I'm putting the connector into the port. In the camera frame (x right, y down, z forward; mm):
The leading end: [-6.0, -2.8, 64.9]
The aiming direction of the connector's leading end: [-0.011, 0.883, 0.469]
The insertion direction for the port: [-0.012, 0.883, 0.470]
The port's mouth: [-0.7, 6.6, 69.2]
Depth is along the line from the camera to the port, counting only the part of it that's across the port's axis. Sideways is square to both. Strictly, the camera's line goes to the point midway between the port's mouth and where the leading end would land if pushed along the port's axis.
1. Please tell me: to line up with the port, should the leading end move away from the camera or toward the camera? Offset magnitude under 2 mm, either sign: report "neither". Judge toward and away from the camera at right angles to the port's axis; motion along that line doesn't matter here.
neither

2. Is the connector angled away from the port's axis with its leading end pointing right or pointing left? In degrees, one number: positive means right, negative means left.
0.0

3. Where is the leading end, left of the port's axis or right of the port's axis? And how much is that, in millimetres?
Left, 5.3 mm
